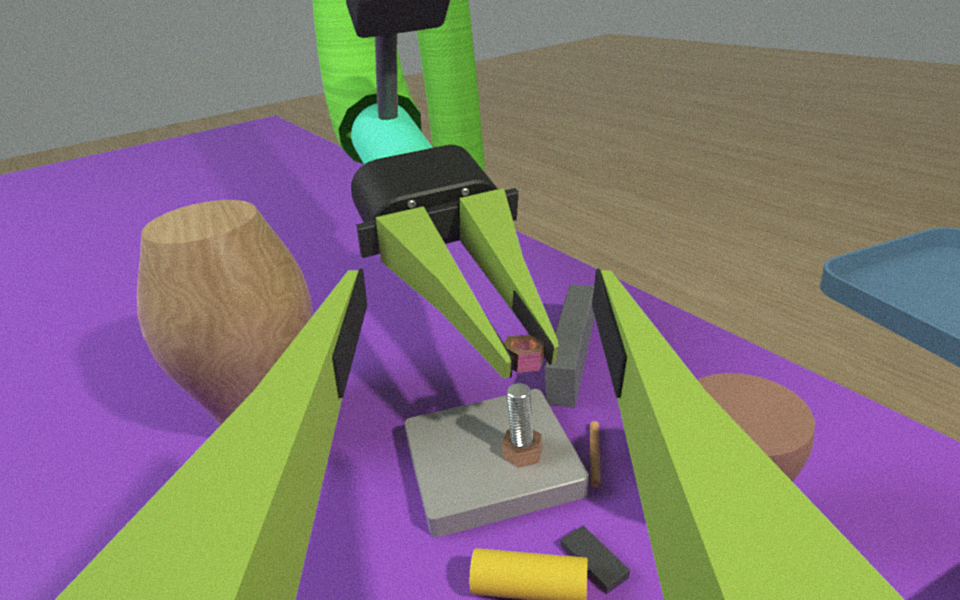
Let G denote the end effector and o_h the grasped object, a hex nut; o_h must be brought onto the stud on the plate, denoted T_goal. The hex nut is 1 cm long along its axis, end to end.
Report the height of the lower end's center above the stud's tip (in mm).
14.1 mm

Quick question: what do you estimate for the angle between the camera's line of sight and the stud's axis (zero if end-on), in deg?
52°

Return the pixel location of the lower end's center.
x=522, y=362

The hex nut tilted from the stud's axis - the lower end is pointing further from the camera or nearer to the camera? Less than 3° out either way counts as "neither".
Nearer

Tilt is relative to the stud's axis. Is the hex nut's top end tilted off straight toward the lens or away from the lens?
Away from the lens, 6 degrees.

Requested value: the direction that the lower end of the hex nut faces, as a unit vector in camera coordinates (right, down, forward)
[-0.03, 0.92, 0.40]

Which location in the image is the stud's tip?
x=518, y=390

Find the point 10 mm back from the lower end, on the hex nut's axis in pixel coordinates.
x=523, y=344

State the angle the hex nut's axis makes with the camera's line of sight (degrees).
61°

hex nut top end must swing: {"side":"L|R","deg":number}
{"side":"L","deg":6}

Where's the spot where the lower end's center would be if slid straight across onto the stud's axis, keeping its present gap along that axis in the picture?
x=517, y=367

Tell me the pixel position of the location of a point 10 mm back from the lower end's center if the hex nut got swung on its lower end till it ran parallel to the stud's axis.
x=521, y=345

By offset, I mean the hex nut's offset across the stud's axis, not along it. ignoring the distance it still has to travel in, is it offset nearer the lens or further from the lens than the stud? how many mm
further from the lens, 3.9 mm
